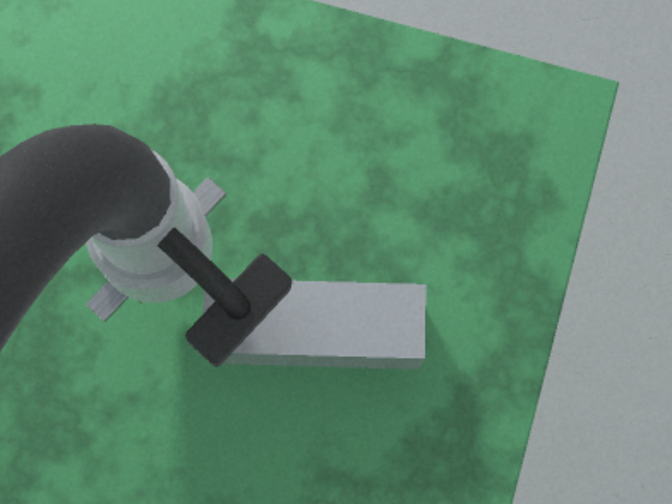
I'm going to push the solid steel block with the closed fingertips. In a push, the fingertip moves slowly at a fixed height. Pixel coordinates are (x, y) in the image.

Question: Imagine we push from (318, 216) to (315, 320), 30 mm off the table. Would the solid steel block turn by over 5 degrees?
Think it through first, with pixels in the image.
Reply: In the image, it goes mostly down.
The center of mass is at (314, 325).
The push's line passes through the center of mass.
Pushing down, through the center of mass, slides it with almost no turn.
Answer: No
